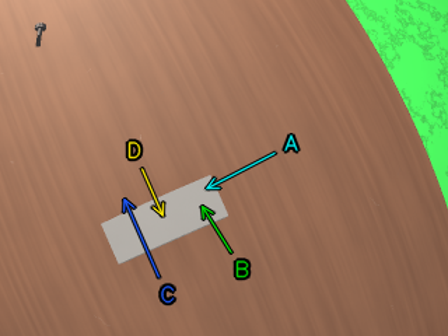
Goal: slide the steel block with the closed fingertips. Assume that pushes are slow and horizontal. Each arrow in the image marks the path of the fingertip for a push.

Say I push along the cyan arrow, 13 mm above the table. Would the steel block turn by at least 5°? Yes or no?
No
